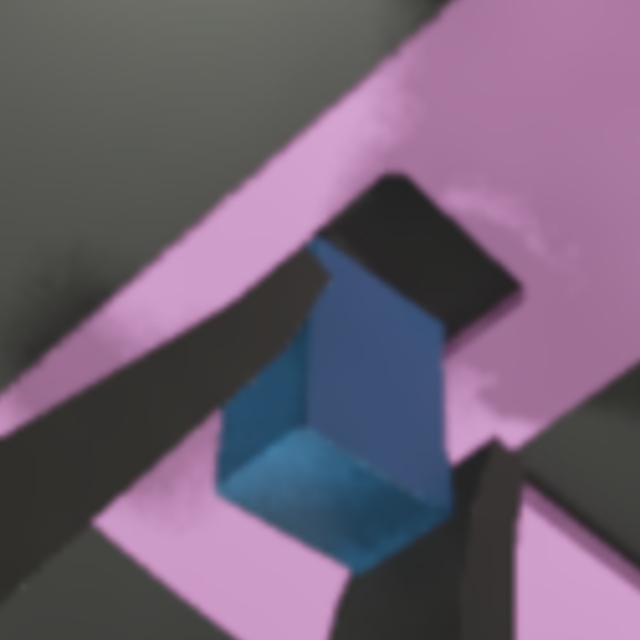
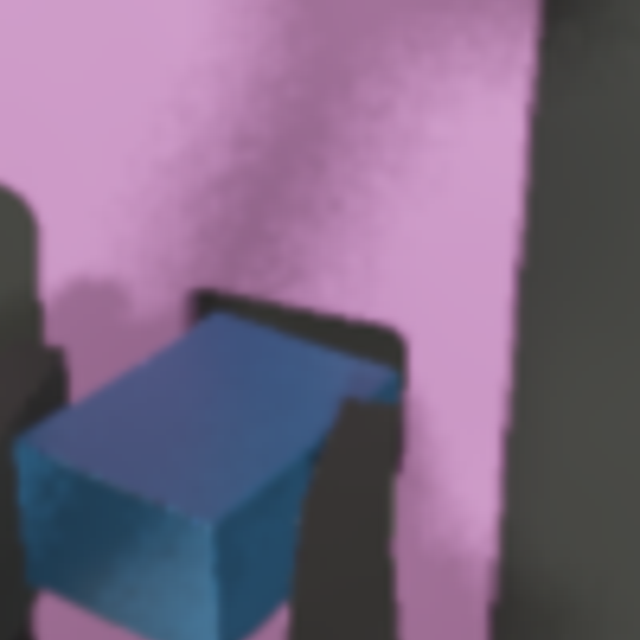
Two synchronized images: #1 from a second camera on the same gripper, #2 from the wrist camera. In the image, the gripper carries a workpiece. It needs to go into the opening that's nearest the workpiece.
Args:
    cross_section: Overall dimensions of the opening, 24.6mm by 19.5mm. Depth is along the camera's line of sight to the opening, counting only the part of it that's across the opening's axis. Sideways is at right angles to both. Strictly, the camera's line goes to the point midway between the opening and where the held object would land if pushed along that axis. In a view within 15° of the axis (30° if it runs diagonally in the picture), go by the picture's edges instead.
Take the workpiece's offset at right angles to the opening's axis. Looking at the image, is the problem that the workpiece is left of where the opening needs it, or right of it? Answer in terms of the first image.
It's left of it.
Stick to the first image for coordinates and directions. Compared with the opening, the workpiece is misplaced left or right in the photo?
Left
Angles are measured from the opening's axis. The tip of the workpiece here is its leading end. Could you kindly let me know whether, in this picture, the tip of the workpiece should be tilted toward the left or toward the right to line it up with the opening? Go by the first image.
The tip should be tilted toward the right.
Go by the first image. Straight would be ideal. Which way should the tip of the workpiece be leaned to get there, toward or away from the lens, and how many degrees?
Away from the lens, 6°
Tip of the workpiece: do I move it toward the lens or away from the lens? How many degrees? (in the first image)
Away from the lens, 6°
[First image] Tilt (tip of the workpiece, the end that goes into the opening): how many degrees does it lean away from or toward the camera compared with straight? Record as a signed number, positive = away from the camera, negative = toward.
-6°
